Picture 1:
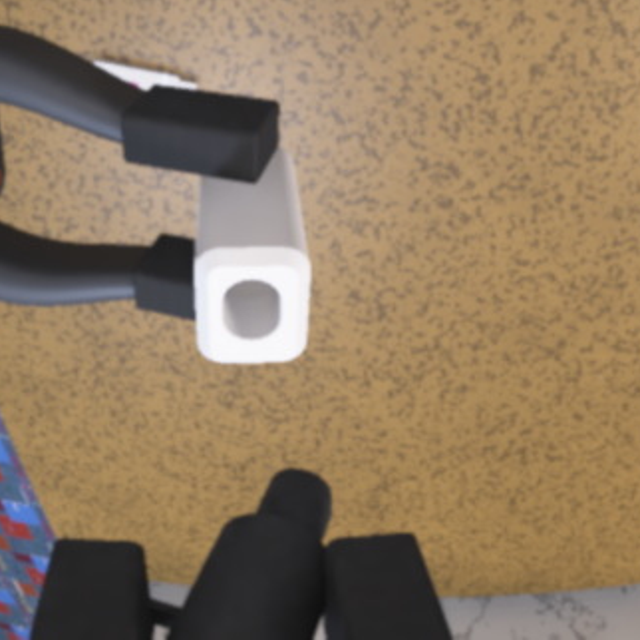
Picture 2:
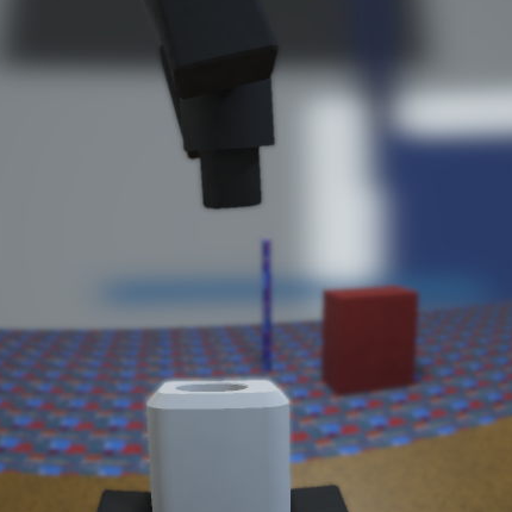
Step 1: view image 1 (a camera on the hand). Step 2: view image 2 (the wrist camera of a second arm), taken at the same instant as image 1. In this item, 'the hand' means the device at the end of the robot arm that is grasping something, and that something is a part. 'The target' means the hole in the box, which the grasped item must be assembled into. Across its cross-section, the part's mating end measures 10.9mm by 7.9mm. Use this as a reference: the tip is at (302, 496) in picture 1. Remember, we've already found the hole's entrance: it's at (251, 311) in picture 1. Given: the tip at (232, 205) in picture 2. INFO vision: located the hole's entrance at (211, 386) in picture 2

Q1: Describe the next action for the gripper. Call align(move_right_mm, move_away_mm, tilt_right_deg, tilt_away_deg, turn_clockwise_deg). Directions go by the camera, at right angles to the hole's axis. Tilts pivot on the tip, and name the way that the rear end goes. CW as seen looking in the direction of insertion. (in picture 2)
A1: align(-4.2, -5.0, 3, 22, 3)
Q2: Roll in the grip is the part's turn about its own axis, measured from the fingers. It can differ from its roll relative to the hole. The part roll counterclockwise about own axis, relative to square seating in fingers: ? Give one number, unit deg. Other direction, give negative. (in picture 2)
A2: 3
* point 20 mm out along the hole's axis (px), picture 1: (257, 407)
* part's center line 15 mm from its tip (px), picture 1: (263, 589)
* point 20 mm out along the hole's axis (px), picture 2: (209, 267)
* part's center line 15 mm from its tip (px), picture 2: (227, 122)
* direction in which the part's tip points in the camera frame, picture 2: [0.05, 0.97, 0.22]
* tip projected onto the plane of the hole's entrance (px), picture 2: (235, 381)
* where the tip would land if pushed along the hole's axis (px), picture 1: (283, 331)
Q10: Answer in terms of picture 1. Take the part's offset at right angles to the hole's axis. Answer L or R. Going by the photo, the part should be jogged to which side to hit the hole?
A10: L
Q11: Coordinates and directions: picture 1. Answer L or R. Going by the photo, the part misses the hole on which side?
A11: R
